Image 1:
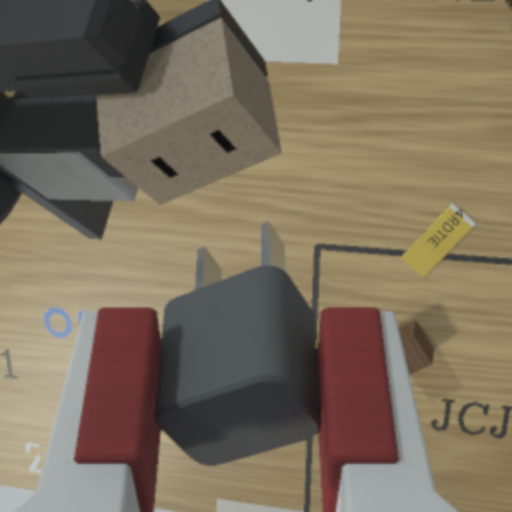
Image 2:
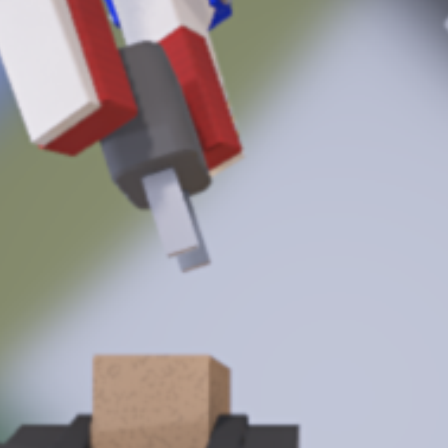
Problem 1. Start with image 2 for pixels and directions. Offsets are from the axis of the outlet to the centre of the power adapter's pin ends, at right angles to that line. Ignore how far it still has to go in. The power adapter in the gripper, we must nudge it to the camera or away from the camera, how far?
To the camera, 4.9 mm.
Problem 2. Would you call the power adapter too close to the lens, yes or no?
No
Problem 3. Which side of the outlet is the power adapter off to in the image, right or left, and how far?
Right, 3.9 mm
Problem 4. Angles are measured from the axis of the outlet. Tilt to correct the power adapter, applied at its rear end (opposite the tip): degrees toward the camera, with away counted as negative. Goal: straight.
4.8°
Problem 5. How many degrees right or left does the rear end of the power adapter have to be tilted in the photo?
17.9° right.
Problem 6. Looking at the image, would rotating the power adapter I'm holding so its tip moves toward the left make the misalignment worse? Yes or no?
No
